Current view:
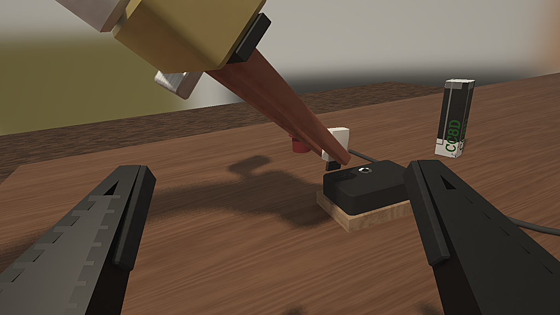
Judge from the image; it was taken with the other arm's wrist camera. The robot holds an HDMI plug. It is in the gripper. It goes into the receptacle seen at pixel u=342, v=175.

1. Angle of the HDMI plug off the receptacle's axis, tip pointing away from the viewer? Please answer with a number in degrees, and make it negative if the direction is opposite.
-4.2
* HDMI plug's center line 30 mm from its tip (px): x=337, y=133

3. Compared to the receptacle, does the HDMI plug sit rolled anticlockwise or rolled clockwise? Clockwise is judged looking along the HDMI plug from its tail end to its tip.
Anticlockwise

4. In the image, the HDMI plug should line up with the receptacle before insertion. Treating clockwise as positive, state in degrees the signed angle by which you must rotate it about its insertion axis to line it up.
+12.3°
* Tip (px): x=332, y=169
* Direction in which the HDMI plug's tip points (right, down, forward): [-0.07, 0.94, 0.33]
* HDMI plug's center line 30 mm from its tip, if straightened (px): x=332, y=133
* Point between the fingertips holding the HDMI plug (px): x=336, y=156
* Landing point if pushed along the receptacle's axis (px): x=332, y=178

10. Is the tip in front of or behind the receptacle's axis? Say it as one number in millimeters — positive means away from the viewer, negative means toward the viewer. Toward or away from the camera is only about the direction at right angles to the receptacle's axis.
-5.8
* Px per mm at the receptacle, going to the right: 1.2
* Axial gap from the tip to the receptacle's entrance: 8.3 mm

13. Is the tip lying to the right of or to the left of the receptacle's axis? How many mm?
Left, 8.0 mm

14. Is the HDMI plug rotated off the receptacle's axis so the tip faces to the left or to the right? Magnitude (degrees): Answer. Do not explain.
Left, 6.8°

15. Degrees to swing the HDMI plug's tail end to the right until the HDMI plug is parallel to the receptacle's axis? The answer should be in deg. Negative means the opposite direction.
-6.8
